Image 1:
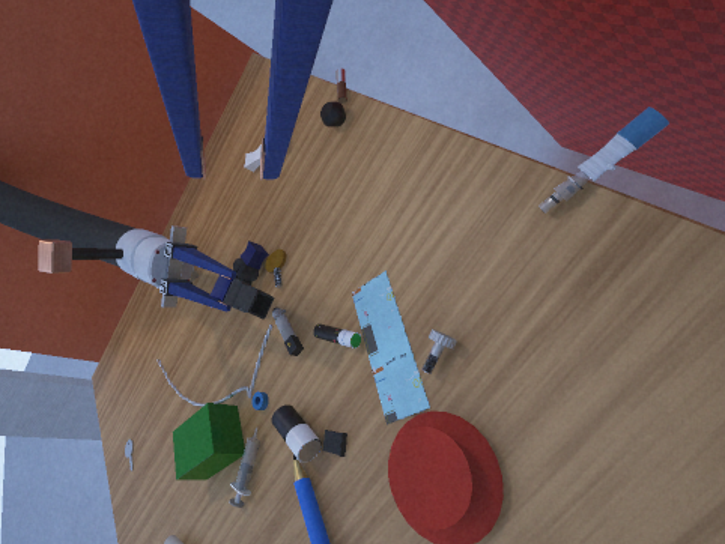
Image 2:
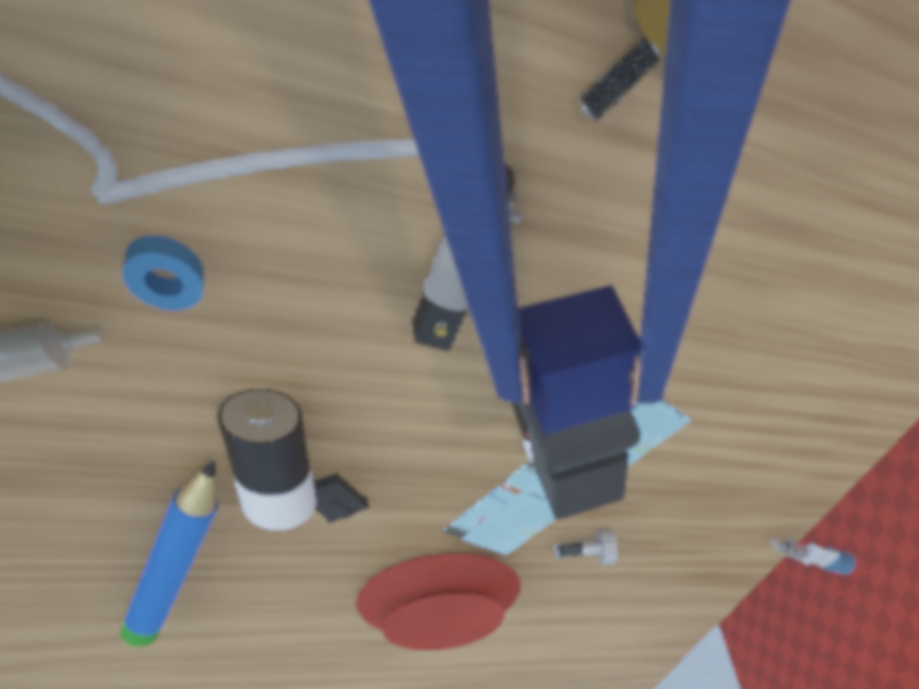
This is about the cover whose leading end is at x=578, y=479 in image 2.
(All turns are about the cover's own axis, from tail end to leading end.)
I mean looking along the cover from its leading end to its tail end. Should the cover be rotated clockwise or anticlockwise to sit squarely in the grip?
Anticlockwise
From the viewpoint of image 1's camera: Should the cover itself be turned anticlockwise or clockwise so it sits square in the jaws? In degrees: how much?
Anticlockwise, 20°
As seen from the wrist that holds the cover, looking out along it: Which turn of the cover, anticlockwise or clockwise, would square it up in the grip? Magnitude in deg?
Clockwise, 20°
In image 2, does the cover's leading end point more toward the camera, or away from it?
Away
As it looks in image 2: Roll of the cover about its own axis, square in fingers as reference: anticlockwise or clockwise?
Anticlockwise
